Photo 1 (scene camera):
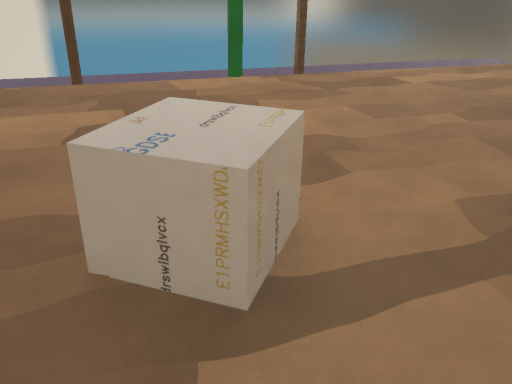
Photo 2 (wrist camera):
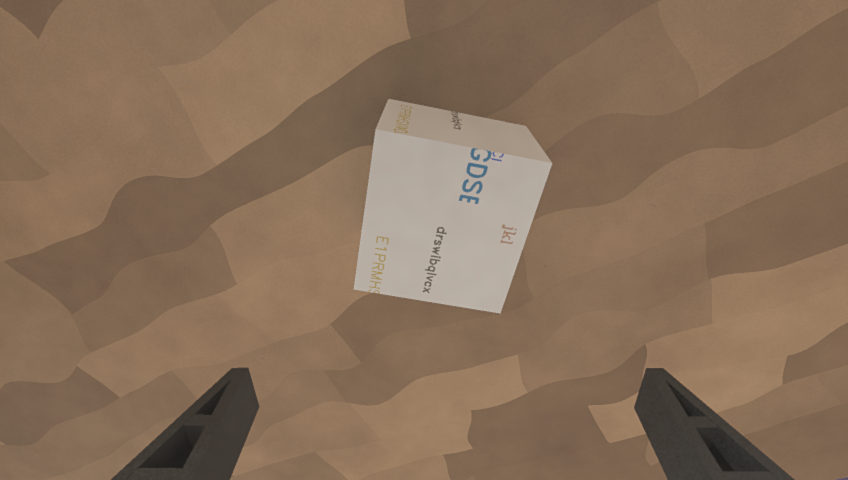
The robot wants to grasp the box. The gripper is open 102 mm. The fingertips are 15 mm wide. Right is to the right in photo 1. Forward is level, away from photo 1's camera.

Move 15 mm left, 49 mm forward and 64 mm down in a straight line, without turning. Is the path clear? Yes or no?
Yes
